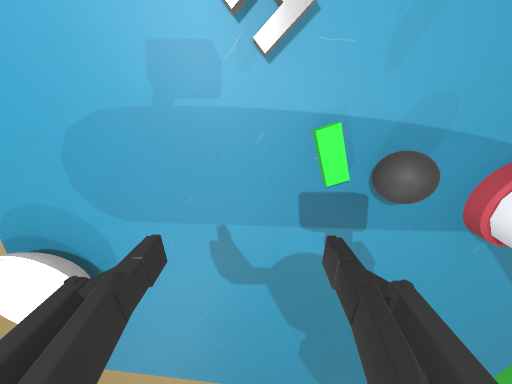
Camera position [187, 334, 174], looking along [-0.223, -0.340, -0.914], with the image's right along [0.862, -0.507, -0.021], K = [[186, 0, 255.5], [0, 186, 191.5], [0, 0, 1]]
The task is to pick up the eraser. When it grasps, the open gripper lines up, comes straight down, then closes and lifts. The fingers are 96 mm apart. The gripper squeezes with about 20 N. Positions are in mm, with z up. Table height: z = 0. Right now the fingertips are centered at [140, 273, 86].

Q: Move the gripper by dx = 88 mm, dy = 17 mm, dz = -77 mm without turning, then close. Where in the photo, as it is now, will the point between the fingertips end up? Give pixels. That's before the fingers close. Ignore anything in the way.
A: [329, 132]

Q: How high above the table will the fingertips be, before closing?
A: 8 mm

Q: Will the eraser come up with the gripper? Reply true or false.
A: true
